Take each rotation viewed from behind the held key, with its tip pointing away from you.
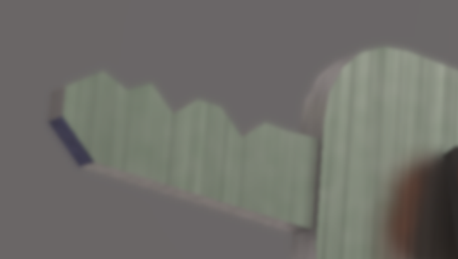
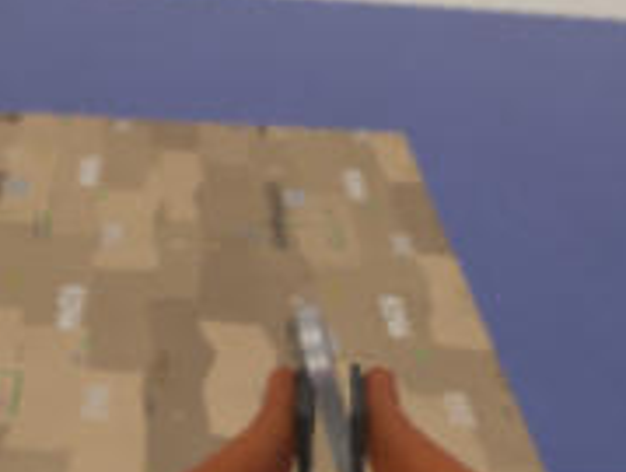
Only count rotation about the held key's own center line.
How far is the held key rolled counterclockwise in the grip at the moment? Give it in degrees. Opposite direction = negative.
+15
